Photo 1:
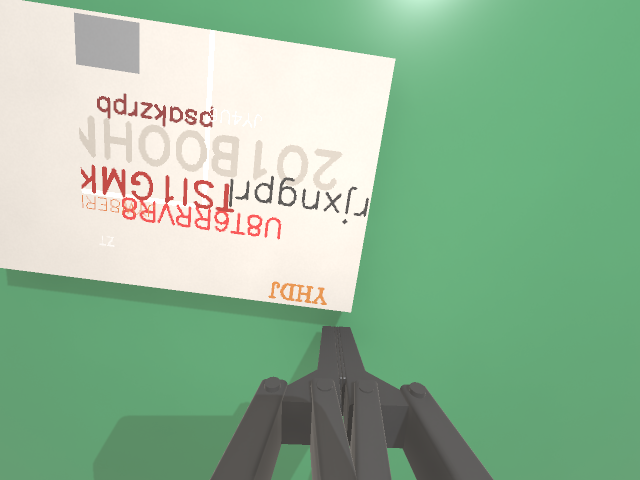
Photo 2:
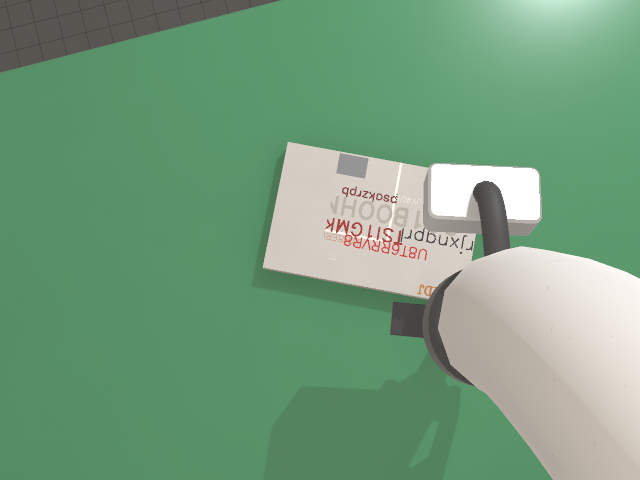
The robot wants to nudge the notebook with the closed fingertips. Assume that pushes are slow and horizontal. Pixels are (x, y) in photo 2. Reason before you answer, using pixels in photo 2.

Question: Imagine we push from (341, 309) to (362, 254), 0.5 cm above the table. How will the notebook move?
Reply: Center of mass: (374, 223)
The line of the push goes through the center of mass.
That leaves almost no lever to turn it.
Answer: It slides along with almost no turn.
